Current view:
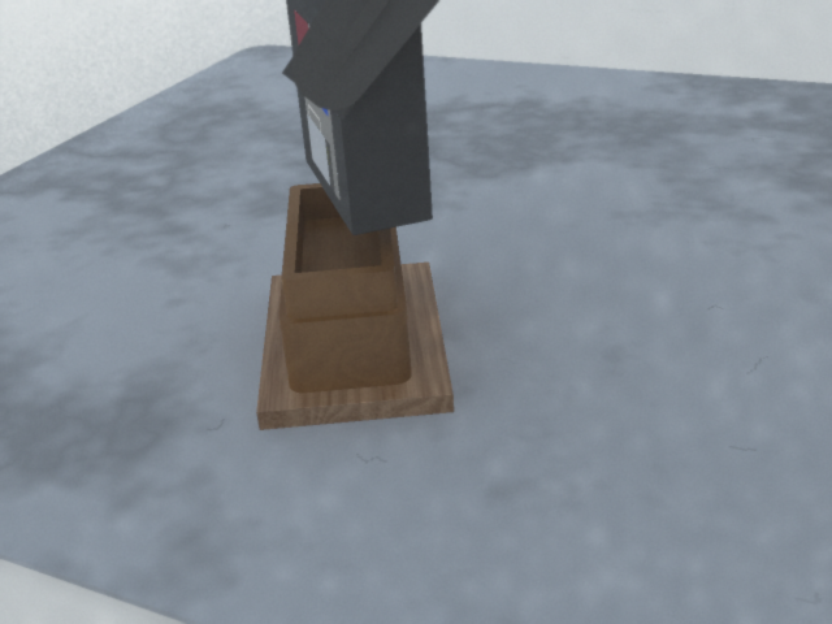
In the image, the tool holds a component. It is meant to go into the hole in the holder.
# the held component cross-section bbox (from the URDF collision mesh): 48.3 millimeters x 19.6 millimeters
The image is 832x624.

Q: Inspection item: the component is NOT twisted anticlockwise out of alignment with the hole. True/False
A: False
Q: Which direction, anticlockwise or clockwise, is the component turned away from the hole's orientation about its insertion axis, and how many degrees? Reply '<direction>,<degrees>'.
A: anticlockwise,14
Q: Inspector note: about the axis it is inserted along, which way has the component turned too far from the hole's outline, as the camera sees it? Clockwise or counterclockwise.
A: counterclockwise
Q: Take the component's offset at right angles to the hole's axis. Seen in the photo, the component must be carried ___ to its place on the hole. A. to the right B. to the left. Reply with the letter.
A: B
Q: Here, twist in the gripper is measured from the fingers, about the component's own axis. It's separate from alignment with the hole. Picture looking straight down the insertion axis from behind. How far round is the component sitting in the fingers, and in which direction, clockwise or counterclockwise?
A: 30° counterclockwise
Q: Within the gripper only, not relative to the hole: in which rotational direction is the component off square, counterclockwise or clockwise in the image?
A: Counterclockwise
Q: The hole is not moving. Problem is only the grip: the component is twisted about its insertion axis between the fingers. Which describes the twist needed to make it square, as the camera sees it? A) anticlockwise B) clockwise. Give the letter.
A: B
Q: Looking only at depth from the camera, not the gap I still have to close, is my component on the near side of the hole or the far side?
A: It's on the far side.
